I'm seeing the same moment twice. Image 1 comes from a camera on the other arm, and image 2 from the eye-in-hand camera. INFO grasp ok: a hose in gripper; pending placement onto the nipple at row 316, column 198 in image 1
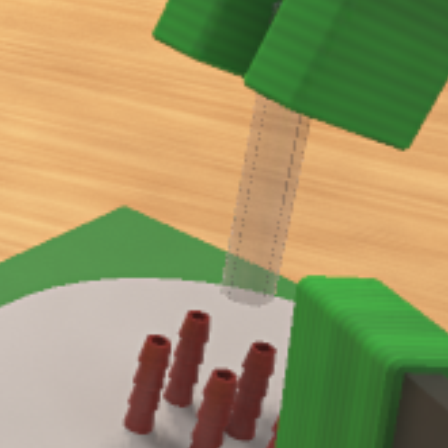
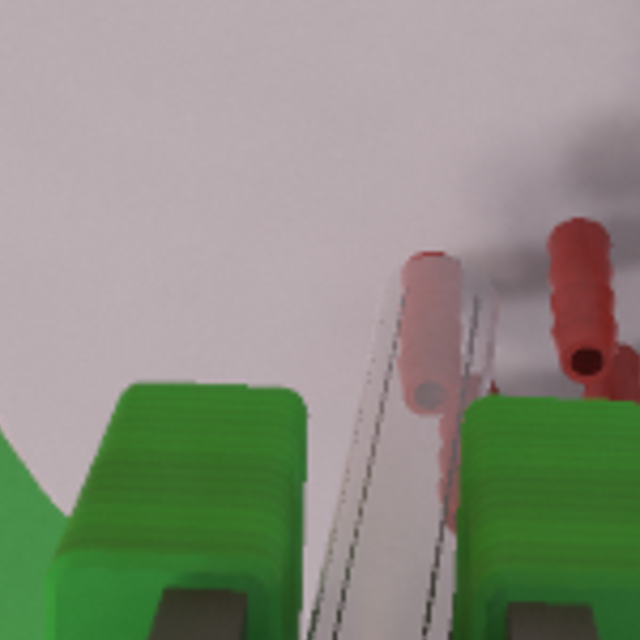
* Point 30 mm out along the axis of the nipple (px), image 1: x=254, y=99
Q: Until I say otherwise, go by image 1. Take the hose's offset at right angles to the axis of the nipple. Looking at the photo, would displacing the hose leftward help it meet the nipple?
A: Yes
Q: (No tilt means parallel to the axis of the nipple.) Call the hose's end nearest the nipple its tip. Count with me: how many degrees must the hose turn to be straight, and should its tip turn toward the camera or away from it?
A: 4 degrees, away from the camera.
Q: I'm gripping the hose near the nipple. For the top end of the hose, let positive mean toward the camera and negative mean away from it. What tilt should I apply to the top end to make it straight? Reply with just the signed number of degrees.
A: 4
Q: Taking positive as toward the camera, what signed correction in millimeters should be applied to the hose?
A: +5.4 mm
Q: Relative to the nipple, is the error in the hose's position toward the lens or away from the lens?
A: Away from the lens
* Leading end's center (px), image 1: x=246, y=295
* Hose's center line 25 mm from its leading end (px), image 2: x=391, y=576
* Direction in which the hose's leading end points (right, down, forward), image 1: [-0.06, 0.90, 0.42]
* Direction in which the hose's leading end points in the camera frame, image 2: [0.11, -0.57, 0.82]
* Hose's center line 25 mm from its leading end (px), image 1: x=282, y=112
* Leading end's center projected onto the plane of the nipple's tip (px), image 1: x=243, y=307
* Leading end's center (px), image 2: x=440, y=304
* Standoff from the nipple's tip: 1.8 mm
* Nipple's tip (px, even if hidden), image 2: x=429, y=395
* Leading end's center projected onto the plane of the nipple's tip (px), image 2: x=440, y=287
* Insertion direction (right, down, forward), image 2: [0.02, -0.58, 0.82]
